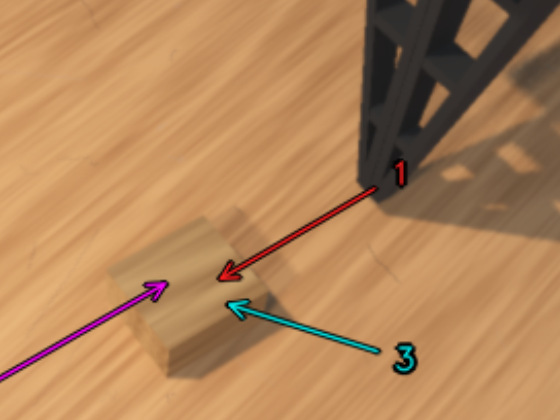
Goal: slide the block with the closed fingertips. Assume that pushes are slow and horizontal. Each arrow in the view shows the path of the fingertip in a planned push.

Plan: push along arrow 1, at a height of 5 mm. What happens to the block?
It slides along with almost no turn.
